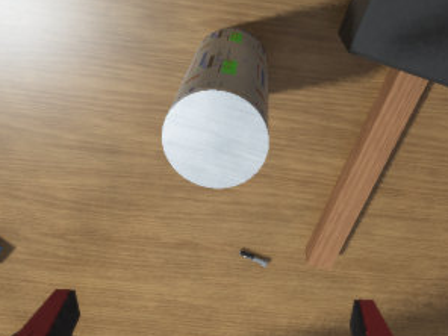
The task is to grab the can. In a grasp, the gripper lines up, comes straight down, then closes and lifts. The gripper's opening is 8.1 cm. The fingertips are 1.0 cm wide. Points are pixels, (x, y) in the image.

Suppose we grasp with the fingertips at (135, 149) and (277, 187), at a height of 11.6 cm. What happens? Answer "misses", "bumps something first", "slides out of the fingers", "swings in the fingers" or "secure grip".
slides out of the fingers
